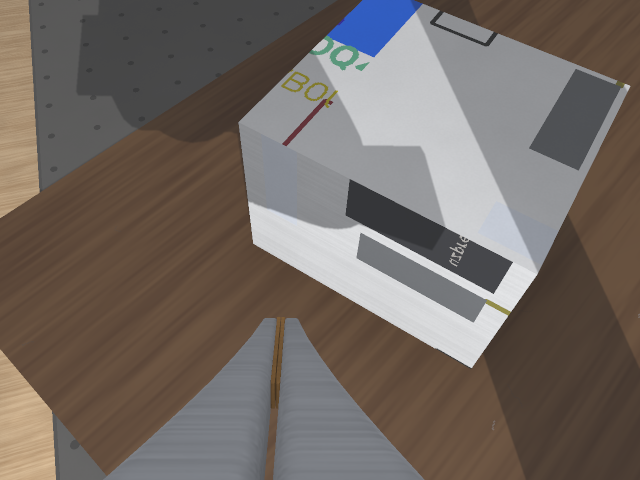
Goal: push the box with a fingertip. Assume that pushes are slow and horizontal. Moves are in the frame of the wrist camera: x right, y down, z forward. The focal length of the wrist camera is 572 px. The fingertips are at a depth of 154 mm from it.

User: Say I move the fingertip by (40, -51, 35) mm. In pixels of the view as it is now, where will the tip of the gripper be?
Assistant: (410, 156)

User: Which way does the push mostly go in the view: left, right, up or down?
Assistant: up

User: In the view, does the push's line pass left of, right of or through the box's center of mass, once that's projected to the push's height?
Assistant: Through it

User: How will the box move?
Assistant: It slides along with almost no turn.

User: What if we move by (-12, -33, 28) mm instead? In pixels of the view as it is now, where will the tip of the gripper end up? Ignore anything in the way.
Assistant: (249, 211)
